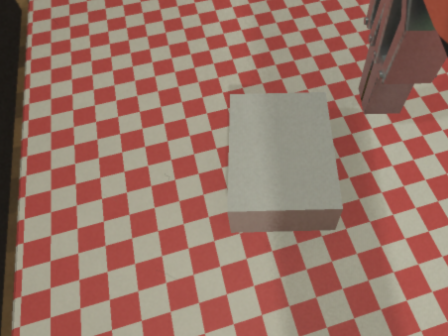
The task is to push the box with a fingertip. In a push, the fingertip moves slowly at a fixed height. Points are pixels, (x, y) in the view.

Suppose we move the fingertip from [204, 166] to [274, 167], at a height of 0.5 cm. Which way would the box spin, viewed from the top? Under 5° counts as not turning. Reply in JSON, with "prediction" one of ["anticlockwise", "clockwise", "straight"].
{"prediction": "straight"}
